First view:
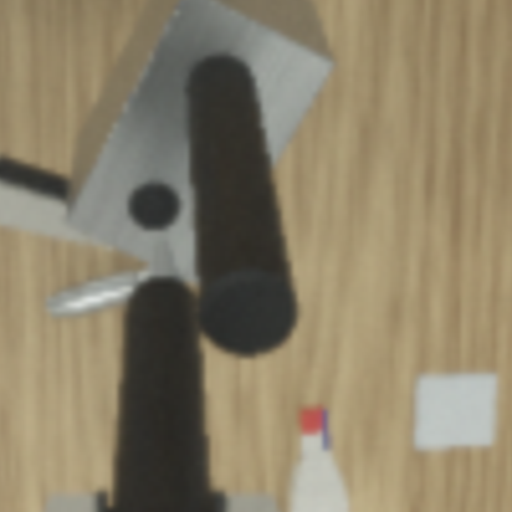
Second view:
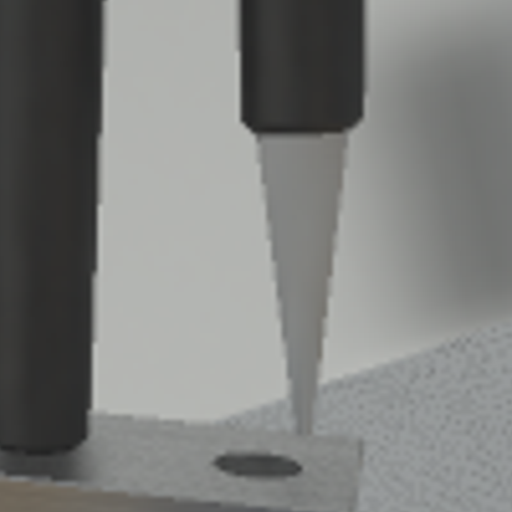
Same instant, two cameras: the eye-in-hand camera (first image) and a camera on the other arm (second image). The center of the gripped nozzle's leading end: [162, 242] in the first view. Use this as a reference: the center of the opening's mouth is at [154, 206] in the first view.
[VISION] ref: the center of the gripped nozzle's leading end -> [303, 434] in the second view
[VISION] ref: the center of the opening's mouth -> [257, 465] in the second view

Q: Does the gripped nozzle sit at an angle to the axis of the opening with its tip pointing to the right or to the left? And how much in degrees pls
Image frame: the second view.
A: 6 deg right

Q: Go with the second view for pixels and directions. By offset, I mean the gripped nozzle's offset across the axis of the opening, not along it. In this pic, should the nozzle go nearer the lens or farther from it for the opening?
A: Nearer

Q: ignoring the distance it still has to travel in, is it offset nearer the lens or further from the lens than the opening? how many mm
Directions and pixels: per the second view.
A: further from the lens, 3.4 mm

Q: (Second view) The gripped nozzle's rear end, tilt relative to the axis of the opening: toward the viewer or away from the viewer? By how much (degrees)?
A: 3 deg toward
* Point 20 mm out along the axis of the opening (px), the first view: [154, 258]
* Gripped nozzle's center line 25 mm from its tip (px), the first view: [162, 296]
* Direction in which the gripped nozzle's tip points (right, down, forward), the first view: [0.01, -0.45, 0.89]
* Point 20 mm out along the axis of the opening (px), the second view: [274, 269]
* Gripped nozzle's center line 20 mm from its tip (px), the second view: [302, 240]
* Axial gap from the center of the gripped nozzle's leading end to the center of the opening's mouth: 2.8 mm
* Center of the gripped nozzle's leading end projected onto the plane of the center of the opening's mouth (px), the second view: [301, 459]
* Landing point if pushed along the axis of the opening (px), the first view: [162, 235]
